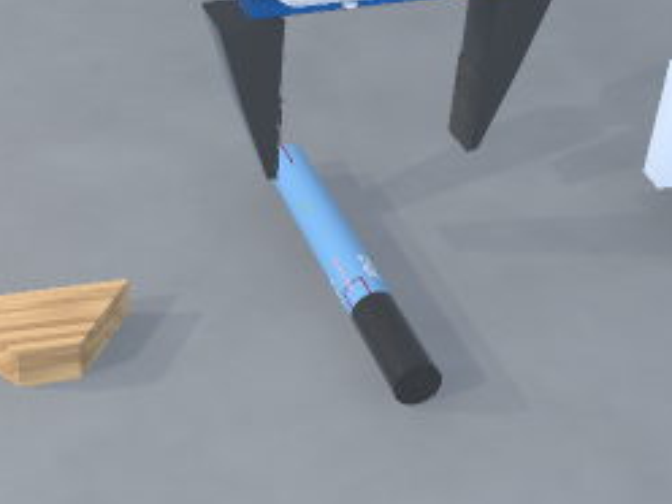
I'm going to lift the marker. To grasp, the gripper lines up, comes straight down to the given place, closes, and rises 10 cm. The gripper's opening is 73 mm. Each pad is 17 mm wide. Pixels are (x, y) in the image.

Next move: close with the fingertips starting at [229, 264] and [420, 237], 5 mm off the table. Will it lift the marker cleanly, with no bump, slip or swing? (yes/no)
yes
